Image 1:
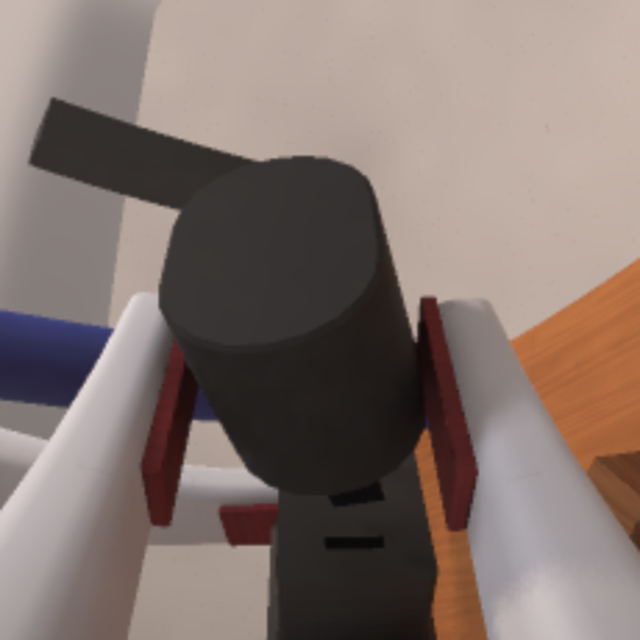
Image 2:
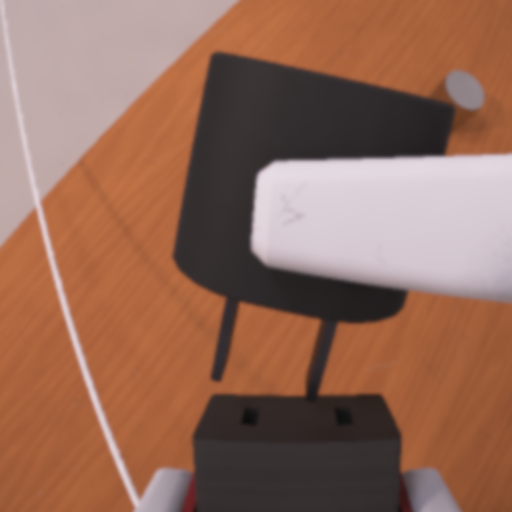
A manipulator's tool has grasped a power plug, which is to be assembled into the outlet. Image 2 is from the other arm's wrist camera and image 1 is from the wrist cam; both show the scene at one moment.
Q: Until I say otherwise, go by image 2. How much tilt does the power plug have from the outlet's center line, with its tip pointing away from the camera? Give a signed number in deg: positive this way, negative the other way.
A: +15

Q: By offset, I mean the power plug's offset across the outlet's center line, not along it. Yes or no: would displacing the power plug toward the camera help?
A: Yes

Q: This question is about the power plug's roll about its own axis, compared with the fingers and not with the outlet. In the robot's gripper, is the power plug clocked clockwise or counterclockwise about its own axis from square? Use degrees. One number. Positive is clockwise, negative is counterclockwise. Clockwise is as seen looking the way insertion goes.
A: -2
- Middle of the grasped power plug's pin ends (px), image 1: (356, 461)
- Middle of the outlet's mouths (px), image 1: (352, 508)
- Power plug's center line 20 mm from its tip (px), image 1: (320, 373)
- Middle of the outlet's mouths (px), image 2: (297, 416)
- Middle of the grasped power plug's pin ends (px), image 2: (264, 381)
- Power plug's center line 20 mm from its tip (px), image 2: (295, 248)
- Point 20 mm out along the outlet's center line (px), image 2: (296, 275)
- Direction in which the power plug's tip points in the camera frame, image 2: [-0.22, 0.97, 0.09]
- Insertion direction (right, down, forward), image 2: [0.00, 0.99, -0.16]
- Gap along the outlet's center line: 5 mm
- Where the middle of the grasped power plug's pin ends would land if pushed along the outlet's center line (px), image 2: (265, 414)
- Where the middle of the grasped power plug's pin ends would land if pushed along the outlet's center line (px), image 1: (355, 486)
